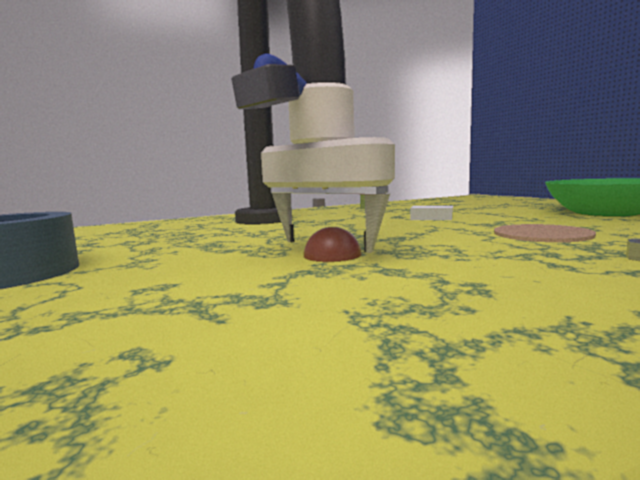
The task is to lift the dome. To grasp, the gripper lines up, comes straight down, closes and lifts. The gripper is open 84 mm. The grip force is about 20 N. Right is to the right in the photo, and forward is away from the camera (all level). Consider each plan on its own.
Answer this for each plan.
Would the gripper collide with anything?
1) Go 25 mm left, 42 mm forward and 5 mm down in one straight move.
Yes.
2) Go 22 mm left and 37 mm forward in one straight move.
Yes.
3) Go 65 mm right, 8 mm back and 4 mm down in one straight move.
Yes.
